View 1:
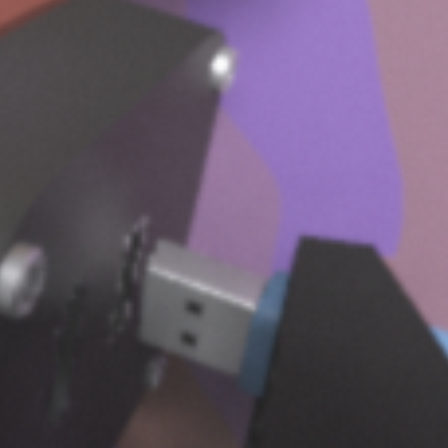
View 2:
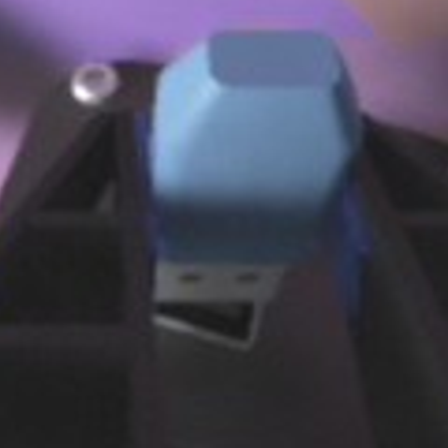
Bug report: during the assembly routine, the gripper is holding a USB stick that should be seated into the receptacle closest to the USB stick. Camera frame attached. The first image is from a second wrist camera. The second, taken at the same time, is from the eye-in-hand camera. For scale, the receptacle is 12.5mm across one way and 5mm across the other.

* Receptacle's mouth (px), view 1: (126, 281)
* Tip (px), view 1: (148, 290)
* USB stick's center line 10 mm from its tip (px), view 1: (237, 323)
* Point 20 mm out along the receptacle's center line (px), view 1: (309, 344)
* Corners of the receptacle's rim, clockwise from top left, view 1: (145, 219), (125, 320), (108, 342), (128, 239)
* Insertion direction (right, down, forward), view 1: [-0.95, -0.32, 0.02]
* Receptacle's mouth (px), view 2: (190, 301)
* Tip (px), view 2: (210, 279)
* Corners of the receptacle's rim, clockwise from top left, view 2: (136, 260), (258, 297), (247, 345), (122, 305)
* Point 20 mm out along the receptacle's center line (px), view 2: (210, 203)
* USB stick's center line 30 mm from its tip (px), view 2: (255, 118)
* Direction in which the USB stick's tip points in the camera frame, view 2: [0.00, 0.59, 0.80]
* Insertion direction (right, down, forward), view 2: [0.01, 0.62, 0.79]
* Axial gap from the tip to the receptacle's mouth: 2.0 mm
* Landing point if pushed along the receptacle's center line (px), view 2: (208, 287)
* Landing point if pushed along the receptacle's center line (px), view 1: (131, 284)

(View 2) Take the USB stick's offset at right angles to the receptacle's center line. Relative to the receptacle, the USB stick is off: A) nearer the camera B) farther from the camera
B

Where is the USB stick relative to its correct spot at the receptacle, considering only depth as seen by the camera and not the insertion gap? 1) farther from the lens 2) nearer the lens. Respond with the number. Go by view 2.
1

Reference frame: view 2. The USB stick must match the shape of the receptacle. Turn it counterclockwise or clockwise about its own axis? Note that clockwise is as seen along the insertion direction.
Clockwise

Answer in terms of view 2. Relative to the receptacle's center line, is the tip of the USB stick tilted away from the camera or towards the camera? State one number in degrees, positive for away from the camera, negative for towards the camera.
1

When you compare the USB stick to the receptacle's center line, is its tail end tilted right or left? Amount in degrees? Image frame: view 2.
Right, 1°

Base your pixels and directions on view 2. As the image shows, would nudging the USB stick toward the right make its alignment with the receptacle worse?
Yes
